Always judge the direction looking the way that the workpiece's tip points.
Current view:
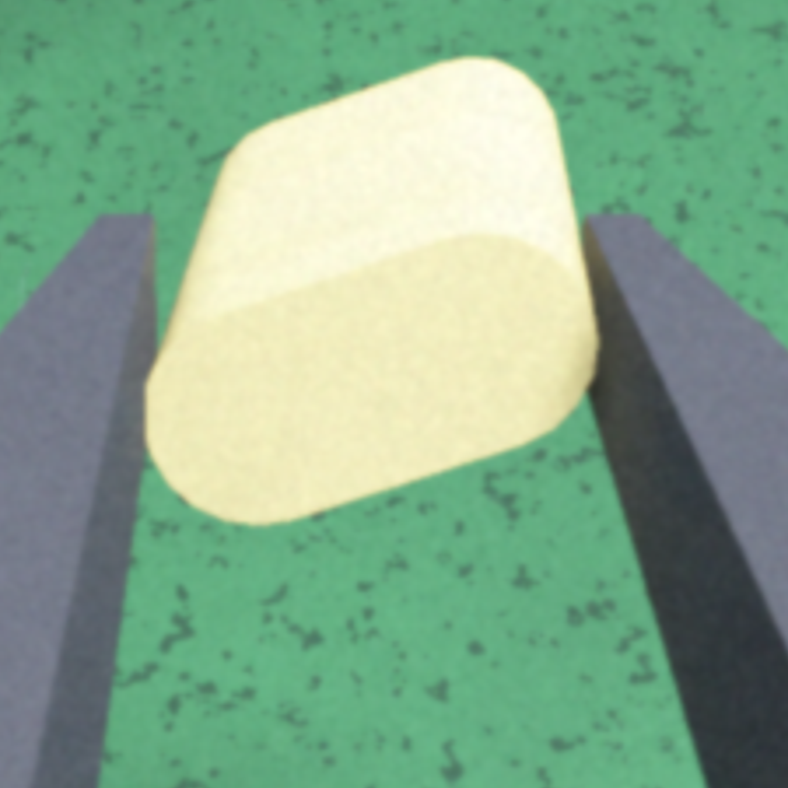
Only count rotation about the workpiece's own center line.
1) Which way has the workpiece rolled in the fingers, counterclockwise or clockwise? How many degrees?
counterclockwise, 21°
